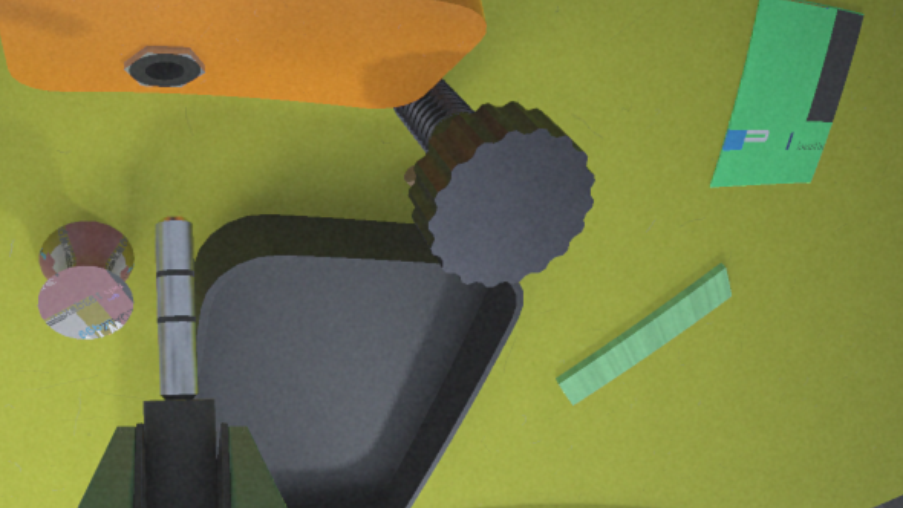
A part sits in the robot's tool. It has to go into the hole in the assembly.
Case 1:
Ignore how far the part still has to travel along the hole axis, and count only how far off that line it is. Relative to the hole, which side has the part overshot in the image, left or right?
Right
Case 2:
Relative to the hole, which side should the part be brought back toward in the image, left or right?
Left
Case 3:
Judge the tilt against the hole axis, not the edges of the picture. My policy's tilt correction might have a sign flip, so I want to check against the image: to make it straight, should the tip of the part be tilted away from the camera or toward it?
The tip should be tilted away from the camera.
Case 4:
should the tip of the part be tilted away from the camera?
yes
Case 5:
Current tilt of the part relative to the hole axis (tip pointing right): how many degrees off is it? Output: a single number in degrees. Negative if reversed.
-1
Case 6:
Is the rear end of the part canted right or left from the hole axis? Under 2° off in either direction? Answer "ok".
ok
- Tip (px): (173,219)
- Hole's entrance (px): (164,70)
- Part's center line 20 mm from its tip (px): (177,338)
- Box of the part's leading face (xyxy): [160, 216, 186, 222]
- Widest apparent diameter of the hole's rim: 39 px
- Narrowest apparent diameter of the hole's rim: 18 px
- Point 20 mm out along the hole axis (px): (165,172)
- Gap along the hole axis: 28.6 mm
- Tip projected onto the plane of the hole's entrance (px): (172,69)
